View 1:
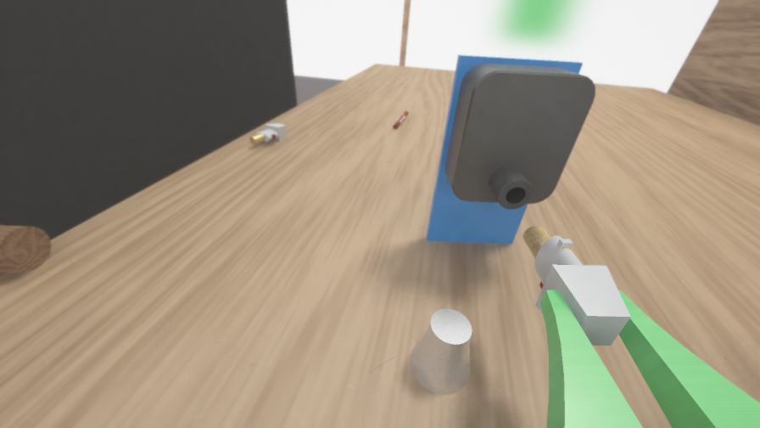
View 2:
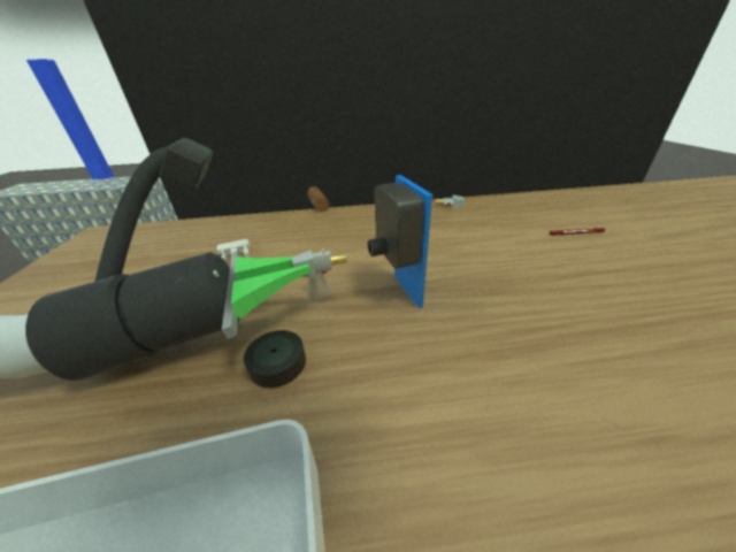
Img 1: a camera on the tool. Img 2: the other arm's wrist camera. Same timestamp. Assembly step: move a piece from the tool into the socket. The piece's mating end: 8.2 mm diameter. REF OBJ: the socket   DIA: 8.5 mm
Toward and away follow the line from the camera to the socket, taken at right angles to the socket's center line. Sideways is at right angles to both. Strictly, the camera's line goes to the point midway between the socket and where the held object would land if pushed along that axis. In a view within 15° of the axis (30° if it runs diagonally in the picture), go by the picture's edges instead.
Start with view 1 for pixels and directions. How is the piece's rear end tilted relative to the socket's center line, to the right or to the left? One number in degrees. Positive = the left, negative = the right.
1
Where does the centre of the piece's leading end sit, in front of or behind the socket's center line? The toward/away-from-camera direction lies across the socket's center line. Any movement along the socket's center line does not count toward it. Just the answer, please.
Behind
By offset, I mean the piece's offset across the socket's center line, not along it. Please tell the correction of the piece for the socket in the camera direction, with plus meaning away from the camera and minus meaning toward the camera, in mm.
-3 mm
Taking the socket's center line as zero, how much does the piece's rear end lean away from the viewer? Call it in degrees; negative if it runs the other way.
-2
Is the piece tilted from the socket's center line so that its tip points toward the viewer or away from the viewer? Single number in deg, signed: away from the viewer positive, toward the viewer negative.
2
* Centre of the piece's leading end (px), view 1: (533, 234)
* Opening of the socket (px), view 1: (515, 195)
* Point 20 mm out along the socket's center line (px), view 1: (535, 222)
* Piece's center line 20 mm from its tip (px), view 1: (558, 270)
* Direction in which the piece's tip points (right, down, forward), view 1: [0.03, -0.54, 0.84]
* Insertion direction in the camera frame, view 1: [-0.01, -0.56, 0.83]
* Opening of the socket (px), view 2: (369, 248)
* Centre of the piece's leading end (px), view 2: (345, 258)
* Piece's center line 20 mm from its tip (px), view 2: (322, 262)
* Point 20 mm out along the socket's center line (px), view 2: (347, 253)
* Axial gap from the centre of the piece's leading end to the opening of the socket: 22 mm
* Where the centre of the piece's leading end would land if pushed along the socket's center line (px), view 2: (370, 253)
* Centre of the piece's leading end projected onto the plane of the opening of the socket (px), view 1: (512, 204)
